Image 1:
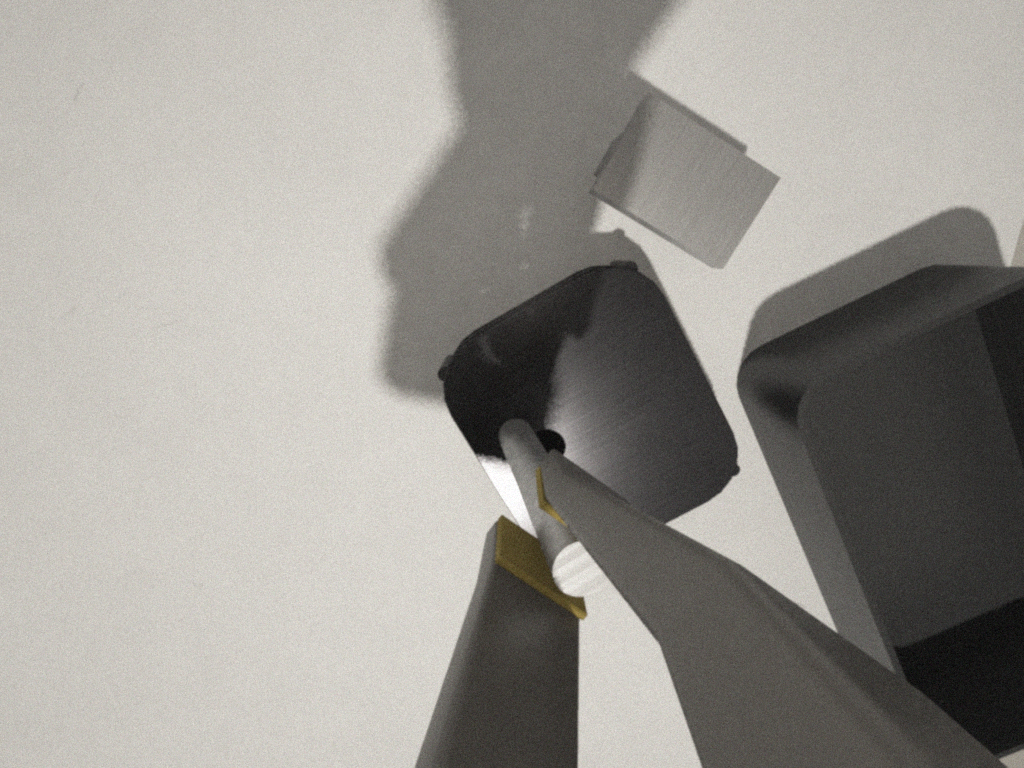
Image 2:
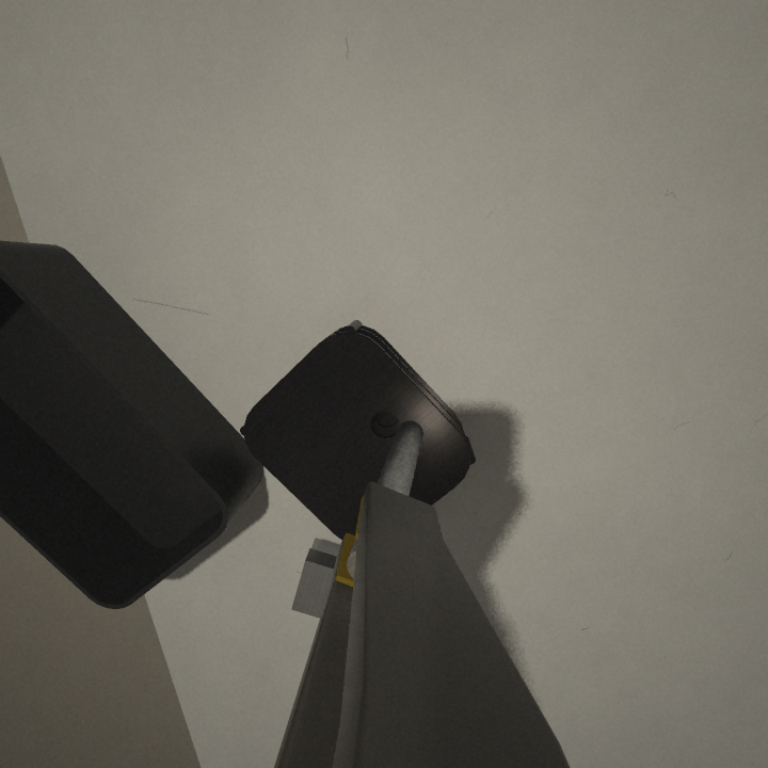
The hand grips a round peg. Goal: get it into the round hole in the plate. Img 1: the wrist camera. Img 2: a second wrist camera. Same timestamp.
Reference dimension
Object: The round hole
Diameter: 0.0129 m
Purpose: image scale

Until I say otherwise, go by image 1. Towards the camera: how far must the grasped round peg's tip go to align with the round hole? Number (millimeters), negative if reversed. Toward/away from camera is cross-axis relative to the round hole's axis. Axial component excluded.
-6.8
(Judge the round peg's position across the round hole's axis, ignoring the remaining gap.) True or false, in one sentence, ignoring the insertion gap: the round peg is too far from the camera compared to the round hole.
False, it is not too far from the camera.
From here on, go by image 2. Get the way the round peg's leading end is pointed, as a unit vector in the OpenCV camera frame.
[0.20, -0.29, 0.93]
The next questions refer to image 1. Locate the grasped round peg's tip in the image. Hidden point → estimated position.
(515, 435)
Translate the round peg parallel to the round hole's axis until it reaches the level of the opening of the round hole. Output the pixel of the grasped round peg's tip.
(515, 433)
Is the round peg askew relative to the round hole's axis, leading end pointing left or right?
left
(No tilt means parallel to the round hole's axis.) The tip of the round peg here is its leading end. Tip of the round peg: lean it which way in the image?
Right
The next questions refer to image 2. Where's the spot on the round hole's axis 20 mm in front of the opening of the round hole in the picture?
(381, 442)
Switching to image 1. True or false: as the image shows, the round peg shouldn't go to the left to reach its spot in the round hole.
True
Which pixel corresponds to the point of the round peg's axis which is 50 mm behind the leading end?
(545, 494)
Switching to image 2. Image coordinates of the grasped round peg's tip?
(410, 432)
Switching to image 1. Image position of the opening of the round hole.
(546, 447)
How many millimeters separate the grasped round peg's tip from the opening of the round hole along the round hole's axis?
2.3 mm
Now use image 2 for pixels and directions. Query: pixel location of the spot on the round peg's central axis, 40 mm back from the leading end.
(396, 478)
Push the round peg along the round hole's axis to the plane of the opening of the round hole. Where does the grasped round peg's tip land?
(410, 430)
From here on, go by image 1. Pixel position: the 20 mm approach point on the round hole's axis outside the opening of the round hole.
(552, 469)
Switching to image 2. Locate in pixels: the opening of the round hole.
(384, 424)
